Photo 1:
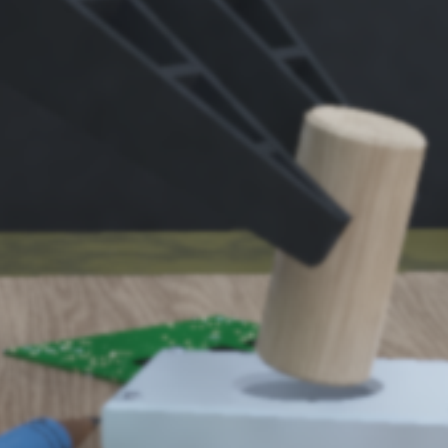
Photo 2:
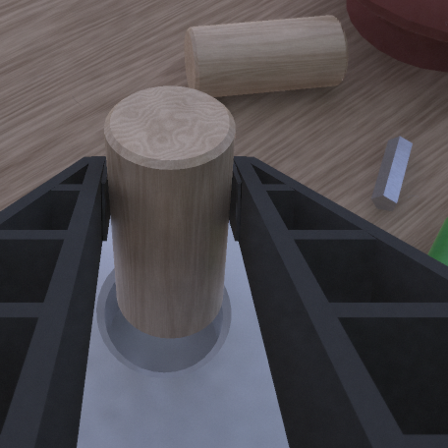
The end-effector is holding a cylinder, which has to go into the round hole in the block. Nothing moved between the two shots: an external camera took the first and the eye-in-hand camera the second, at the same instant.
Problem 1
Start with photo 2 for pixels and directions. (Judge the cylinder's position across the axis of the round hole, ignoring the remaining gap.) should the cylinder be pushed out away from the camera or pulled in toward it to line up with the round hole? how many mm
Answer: pulled in toward the camera, 1.8 mm

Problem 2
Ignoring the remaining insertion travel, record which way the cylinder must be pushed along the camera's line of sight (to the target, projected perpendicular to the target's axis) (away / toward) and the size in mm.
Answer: Toward, 1.8 mm

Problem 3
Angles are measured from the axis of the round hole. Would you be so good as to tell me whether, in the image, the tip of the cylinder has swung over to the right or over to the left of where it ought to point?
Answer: It has swung 2° over to the right.

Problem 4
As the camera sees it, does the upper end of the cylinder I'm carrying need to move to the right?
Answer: Yes

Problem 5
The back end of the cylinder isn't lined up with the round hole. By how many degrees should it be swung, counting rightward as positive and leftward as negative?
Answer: +2°

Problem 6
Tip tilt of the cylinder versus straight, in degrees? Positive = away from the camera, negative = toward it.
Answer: -13°

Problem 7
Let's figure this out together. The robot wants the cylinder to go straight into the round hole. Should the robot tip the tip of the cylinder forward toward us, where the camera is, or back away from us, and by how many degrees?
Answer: Back away from us, 13 degrees.

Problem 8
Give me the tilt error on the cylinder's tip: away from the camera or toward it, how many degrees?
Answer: Toward the camera, 13°

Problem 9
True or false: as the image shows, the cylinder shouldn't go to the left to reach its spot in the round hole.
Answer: False

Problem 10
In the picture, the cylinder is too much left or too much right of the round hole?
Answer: Too much right
